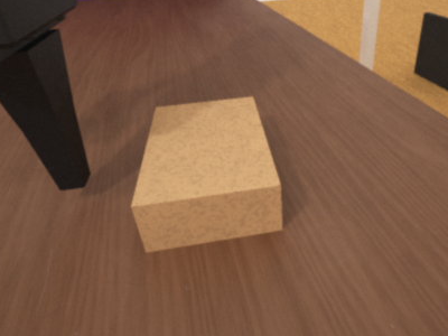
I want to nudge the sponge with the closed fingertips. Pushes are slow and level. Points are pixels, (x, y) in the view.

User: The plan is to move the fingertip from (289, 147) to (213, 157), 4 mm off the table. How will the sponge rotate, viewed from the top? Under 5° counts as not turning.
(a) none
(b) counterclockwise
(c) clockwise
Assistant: b
